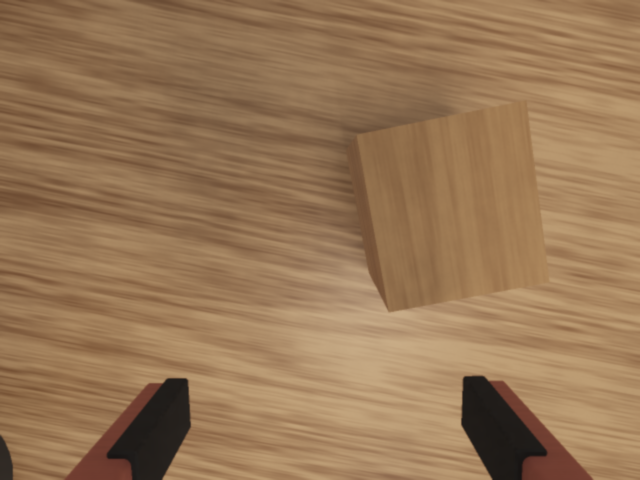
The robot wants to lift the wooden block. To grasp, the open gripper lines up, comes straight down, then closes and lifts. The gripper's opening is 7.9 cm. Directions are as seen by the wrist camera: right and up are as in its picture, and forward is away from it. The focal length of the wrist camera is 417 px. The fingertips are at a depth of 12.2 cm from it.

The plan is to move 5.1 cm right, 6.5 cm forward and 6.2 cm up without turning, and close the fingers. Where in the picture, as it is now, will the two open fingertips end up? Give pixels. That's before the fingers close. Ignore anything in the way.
(349, 208) and (526, 206)

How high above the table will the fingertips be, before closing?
4.7 cm

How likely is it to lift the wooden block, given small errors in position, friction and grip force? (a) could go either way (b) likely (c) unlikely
b
